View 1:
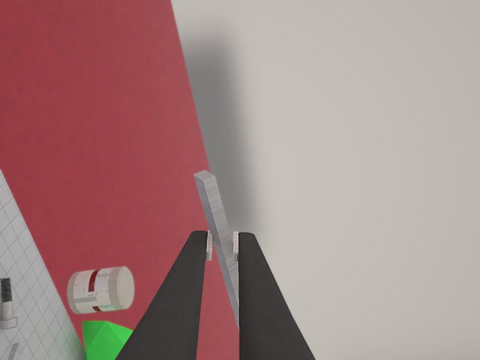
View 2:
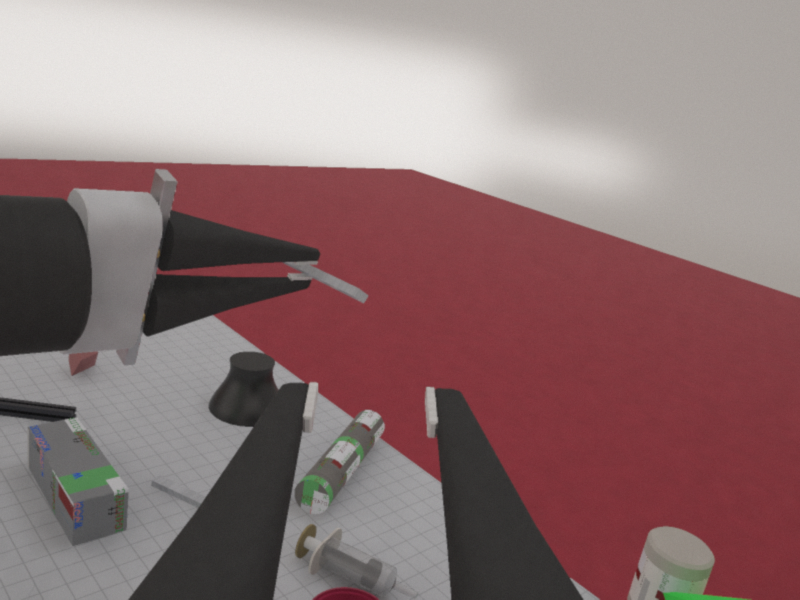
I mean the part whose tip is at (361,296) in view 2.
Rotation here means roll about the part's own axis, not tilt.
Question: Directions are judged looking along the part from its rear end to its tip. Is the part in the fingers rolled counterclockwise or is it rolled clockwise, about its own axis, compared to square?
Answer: counterclockwise
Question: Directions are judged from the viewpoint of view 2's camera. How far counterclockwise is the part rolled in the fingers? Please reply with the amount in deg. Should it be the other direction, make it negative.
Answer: -30
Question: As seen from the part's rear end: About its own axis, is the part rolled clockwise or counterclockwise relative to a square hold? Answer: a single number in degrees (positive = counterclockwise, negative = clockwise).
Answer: 30
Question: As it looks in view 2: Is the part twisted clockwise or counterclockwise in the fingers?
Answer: clockwise
